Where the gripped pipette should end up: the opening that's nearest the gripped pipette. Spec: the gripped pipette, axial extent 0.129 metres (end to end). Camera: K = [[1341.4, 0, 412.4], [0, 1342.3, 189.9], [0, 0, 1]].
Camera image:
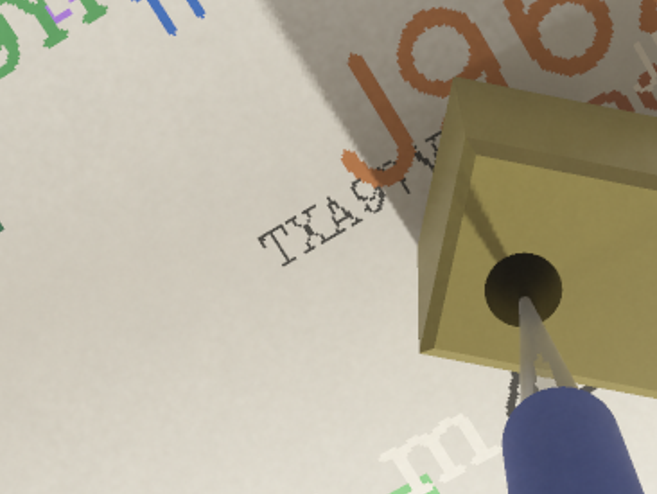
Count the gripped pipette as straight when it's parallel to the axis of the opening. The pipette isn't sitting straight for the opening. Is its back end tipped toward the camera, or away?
Toward
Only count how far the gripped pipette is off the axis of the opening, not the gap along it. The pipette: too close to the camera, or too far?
Too far
